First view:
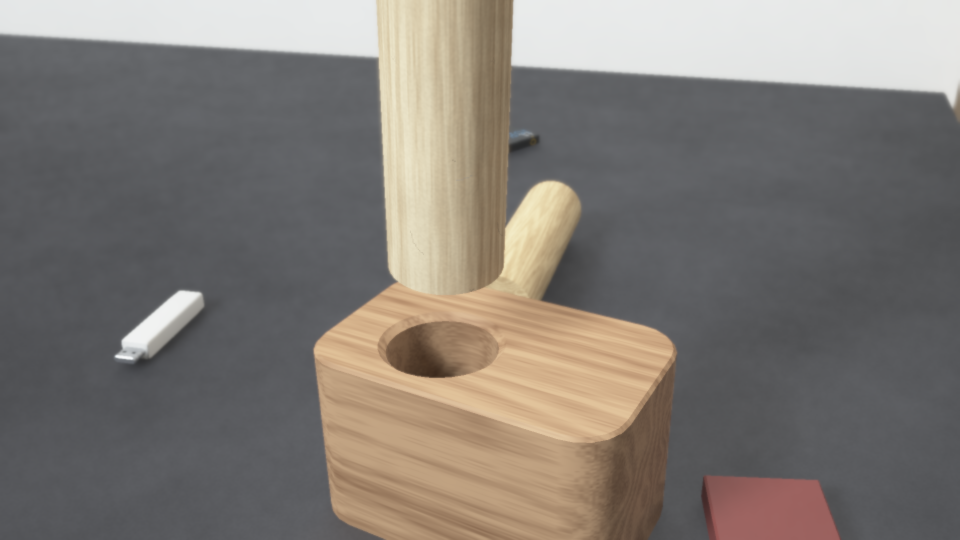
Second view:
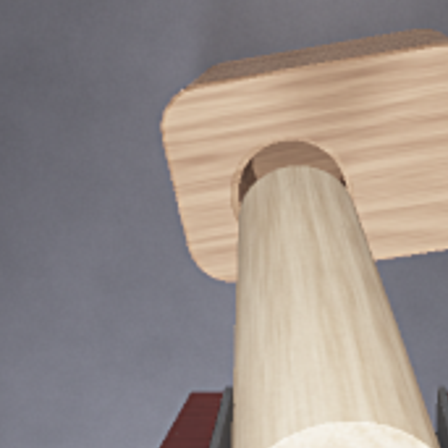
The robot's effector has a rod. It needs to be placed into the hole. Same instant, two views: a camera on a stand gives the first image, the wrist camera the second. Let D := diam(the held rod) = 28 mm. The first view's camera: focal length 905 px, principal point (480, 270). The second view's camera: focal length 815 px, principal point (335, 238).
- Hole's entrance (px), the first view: (442, 342)
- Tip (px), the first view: (446, 262)
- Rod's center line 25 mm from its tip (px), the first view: (445, 169)
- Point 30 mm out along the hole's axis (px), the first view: (437, 235)
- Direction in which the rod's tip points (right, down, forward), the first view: [-0.02, 0.84, 0.54]
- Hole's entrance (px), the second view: (292, 195)
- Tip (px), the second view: (298, 222)
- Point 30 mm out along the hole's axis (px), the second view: (285, 230)
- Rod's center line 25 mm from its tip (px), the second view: (304, 266)
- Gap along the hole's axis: 23 mm
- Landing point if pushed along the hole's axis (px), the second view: (301, 196)
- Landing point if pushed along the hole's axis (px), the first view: (449, 345)

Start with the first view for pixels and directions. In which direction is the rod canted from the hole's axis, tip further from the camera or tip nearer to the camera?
Further

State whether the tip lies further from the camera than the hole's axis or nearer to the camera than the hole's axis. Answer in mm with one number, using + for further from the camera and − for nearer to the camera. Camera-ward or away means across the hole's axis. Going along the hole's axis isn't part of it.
-2

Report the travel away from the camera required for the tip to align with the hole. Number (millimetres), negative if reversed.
2

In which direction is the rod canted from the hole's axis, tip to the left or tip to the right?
Left

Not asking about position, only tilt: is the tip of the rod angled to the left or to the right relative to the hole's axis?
Left

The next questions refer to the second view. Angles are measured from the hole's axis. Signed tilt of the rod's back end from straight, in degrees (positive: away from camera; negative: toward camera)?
+3°

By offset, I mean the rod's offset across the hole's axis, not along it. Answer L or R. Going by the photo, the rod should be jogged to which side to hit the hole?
L
